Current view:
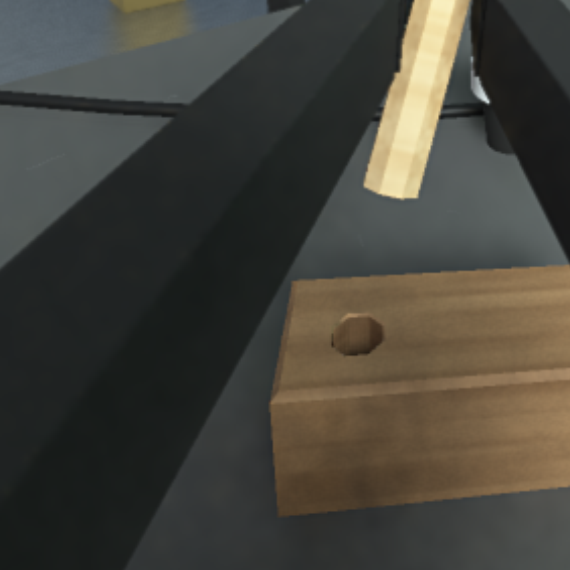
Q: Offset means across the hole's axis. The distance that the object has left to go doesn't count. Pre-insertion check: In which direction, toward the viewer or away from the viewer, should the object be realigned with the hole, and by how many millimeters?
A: Away from the viewer, 16.3 mm
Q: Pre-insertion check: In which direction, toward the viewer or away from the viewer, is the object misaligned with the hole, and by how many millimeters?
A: Toward the viewer, 16.3 mm
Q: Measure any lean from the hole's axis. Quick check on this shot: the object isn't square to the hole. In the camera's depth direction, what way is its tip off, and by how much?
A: Toward the camera, 21.9°
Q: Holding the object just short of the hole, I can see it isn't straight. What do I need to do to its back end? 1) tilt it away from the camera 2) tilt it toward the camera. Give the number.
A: 2
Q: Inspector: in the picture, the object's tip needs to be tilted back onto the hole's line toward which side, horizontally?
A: Right
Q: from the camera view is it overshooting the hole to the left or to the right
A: to the right
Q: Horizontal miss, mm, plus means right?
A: 5.2 mm
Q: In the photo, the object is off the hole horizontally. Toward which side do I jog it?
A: The left side
